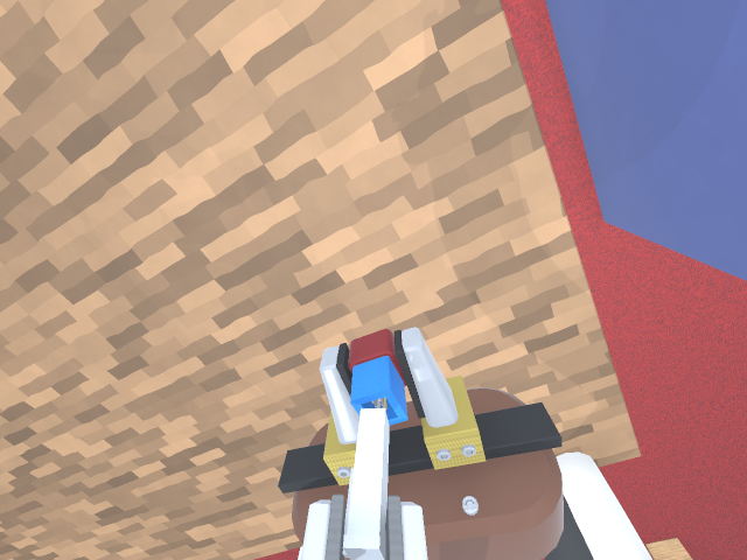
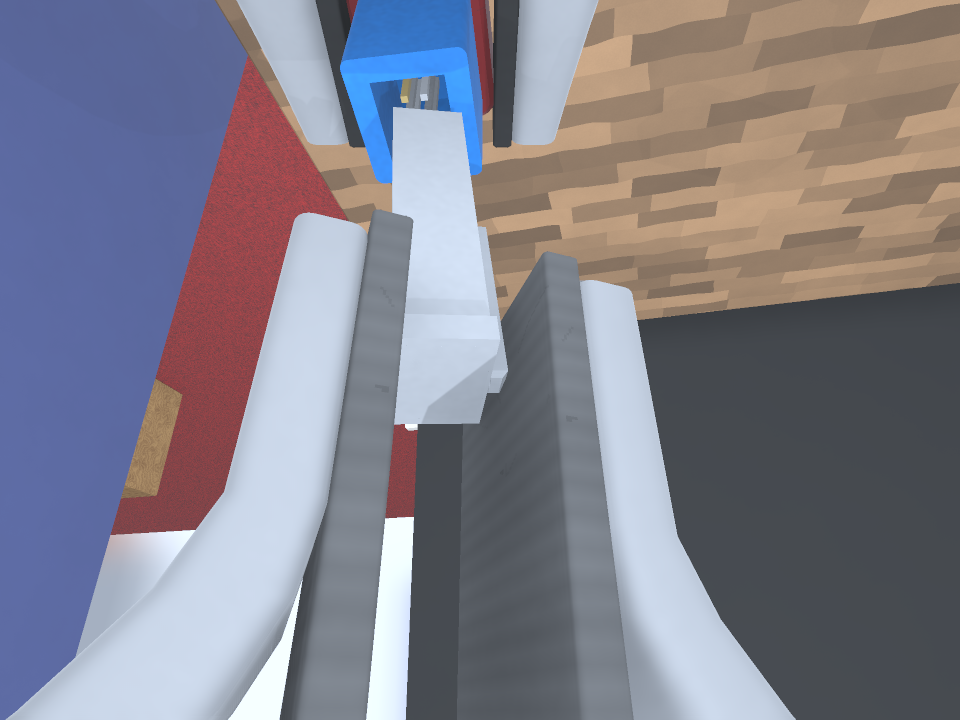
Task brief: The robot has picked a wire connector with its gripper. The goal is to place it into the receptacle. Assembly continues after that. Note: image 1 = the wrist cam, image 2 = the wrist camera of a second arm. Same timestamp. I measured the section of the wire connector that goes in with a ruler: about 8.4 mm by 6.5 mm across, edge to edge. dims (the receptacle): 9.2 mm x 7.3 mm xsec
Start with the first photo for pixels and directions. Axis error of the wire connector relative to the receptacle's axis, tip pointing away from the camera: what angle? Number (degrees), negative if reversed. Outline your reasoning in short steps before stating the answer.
Tip at (375, 416)
20 mm back along its center line: (369, 501)
If it were straight, that would be at (376, 497)
The difference has a component of 4.5 px away from the camera
At about 2.38 px/mm, that's 4.5 / 2.38 = 1.9 mm
Its tail end leans asin(1.9 / 20) = 5° that way, so its tip points towards the camera
=> -5
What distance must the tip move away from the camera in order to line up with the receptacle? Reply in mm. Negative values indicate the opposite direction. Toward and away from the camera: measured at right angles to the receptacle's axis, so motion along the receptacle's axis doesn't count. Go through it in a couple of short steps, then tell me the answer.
The first photo: tip at (375, 416), receptacle at (379, 410)
The second photo: tip at (425, 148), receptacle at (416, 122)
Let g be the gap along the axis, d the offset away from the first photo's camera, and s the offset to the right in the first photo
s ≈ -1.2 mm
In the first photo it looks 1.4 mm out along the axis: 0.79 g + 0.61 d = 1.4
In the second photo it looks 2.3 mm out along the axis: 0.55 g - 0.83 d - 0.07 s = 2.3
Solving: g = 2.5 mm, d = -1.0 mm
=> 1.0
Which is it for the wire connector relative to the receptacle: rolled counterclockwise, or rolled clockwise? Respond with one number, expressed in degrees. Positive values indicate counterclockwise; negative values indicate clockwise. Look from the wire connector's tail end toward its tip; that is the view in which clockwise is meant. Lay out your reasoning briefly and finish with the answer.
Across its tip, its midline runs from (363, 417) to (387, 416)
Matched to the receptacle, that would run from (364, 418) to (386, 414)
So it's rolled about 15° clockwise
=> -15
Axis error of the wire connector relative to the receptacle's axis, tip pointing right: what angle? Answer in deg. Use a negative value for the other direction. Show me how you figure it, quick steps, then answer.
Tip at (375, 416)
20 mm back along its center line: (369, 501)
If it were straight, that would be at (376, 497)
The difference has a component of 6.7 px left
At about 4.6 px/mm, that's 6.7 / 4.6 = 1.5 mm
Its tail end leans asin(1.5 / 20) = 4° that way, so its tip points right
=> 4
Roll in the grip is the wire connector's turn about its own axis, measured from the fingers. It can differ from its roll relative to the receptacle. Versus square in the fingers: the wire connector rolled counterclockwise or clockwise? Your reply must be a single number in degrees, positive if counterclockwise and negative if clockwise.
11
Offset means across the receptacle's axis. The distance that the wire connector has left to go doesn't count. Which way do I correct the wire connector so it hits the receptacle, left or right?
right
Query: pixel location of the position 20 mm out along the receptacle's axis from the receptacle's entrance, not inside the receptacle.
(381, 487)
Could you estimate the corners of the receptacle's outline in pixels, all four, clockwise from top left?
(360, 404), (385, 397), (398, 417), (374, 424)
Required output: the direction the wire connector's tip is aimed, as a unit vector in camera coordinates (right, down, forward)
[0.07, -0.58, 0.81]
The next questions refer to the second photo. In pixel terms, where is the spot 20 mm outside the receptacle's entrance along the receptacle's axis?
(400, 267)
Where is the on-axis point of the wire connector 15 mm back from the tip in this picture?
(430, 246)
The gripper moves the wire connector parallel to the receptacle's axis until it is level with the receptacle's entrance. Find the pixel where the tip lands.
(426, 133)
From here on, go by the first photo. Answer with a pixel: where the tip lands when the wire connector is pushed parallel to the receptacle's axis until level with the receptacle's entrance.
(375, 408)
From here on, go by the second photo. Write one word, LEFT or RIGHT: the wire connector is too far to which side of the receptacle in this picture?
RIGHT
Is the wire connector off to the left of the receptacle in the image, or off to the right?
It's off to the right.
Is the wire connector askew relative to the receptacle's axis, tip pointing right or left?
Left
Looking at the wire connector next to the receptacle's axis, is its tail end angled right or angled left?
Right
